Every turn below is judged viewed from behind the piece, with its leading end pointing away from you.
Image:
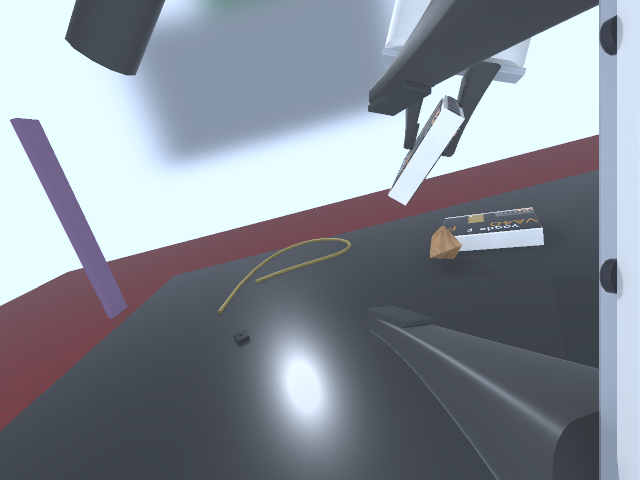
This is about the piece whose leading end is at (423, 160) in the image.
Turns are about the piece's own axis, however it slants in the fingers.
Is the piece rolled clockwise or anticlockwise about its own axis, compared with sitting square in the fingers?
Anticlockwise
